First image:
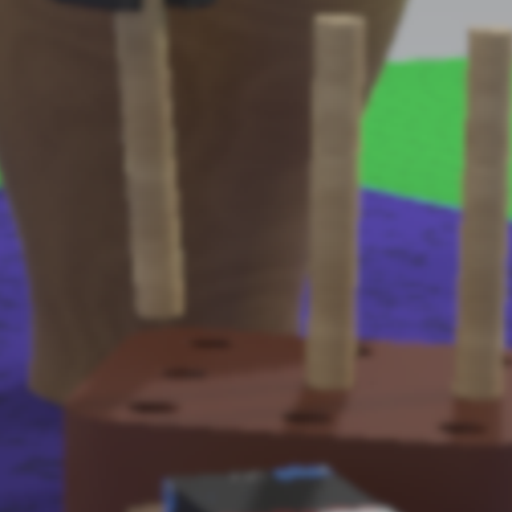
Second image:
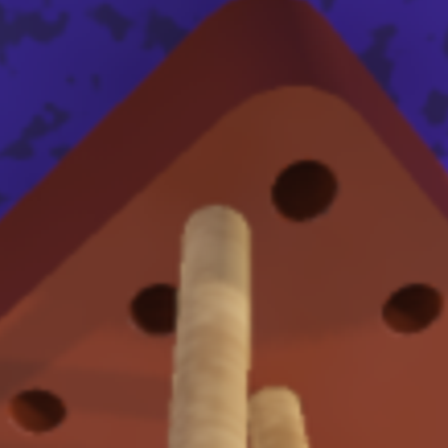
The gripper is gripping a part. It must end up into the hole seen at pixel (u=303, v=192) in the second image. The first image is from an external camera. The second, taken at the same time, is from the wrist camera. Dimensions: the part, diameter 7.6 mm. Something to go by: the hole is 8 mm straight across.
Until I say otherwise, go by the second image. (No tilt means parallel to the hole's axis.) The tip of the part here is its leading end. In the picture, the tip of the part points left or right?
right
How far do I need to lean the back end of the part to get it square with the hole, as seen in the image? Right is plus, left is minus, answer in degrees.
6°
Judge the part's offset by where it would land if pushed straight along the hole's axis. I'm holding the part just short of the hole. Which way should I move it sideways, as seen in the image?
Right.
